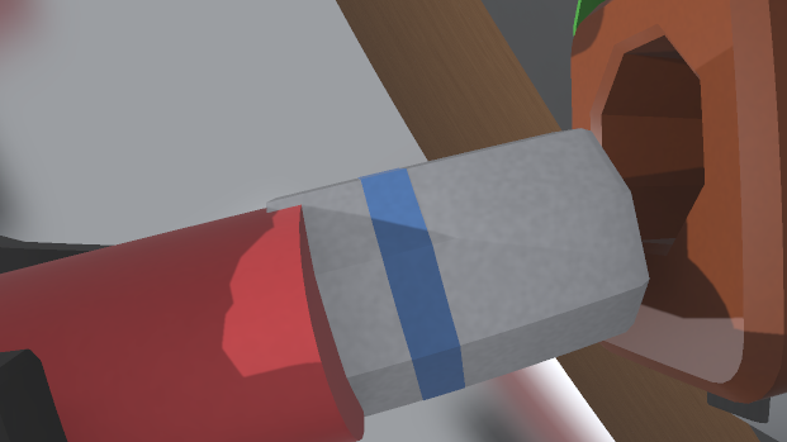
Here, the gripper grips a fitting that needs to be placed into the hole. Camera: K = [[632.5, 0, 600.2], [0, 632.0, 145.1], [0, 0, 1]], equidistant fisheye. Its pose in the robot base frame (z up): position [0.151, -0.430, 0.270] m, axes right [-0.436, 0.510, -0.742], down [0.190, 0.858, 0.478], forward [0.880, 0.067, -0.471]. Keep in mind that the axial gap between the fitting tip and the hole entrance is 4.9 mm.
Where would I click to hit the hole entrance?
(638, 142)
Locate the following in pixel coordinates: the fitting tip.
(596, 226)
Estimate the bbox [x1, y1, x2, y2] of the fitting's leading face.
[557, 131, 646, 320]
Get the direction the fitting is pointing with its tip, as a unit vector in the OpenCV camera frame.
[0.89, -0.22, 0.39]
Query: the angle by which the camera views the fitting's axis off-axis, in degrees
69
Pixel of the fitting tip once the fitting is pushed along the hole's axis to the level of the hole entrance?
(639, 224)
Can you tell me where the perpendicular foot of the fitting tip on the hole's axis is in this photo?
(595, 141)
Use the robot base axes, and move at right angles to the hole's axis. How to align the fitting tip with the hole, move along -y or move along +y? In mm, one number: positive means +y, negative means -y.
-7.3
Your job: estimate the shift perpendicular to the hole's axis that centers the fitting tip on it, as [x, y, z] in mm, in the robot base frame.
[-1.1, -7.3, -4.2]
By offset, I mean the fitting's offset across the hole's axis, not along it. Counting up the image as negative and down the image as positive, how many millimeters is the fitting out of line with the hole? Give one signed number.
+8.5 mm
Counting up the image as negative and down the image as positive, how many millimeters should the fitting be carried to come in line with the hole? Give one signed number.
-8.5 mm
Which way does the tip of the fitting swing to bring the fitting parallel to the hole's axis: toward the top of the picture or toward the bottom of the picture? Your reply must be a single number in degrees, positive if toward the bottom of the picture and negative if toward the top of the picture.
13
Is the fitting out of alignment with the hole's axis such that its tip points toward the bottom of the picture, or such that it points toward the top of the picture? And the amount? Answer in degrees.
13 degrees up
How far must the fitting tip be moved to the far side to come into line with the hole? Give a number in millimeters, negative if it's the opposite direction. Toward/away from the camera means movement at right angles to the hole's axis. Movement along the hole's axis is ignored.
0.0
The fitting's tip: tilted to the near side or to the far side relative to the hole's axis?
near side
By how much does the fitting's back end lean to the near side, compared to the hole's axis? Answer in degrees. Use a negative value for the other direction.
-3
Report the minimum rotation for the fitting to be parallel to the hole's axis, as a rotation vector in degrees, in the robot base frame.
[13, -4, -2]
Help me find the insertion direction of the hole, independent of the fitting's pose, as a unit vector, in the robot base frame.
[0.00, 0.50, -0.87]
